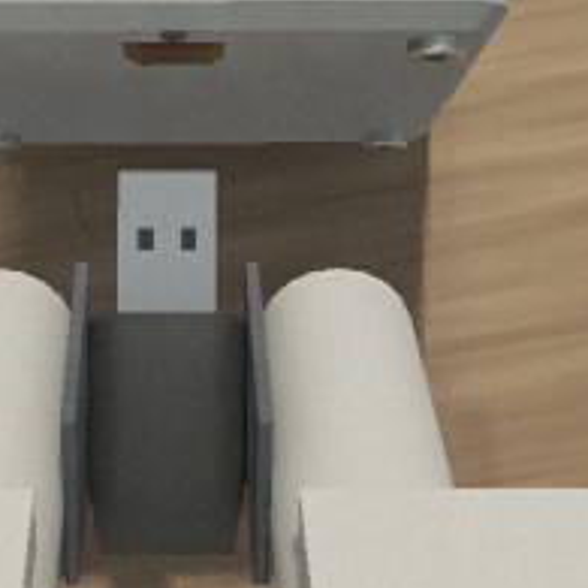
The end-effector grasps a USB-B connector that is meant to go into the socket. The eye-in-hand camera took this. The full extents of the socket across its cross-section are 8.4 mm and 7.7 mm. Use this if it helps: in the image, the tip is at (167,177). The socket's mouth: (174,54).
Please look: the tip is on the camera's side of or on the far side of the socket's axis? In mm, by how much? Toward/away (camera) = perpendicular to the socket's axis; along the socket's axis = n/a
far side, 2.7 mm
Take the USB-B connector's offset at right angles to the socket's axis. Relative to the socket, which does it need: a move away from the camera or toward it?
toward
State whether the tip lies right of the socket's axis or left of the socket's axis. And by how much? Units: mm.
left, 0.6 mm
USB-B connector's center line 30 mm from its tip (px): (166,536)
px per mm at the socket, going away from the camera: 3.0
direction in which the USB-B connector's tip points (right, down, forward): [0.00, -0.99, 0.10]
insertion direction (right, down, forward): [0.00, -0.99, 0.11]
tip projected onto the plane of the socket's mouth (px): (167,62)
